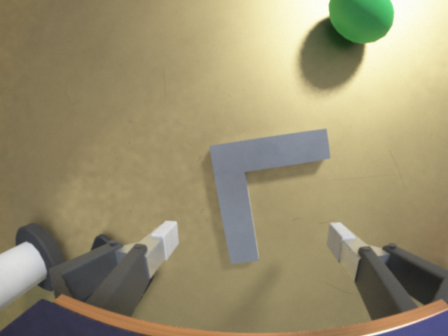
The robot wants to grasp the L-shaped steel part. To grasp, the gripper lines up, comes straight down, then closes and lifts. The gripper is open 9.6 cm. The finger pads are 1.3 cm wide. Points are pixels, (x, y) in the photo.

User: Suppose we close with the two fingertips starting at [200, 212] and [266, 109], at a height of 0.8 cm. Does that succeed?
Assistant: No.
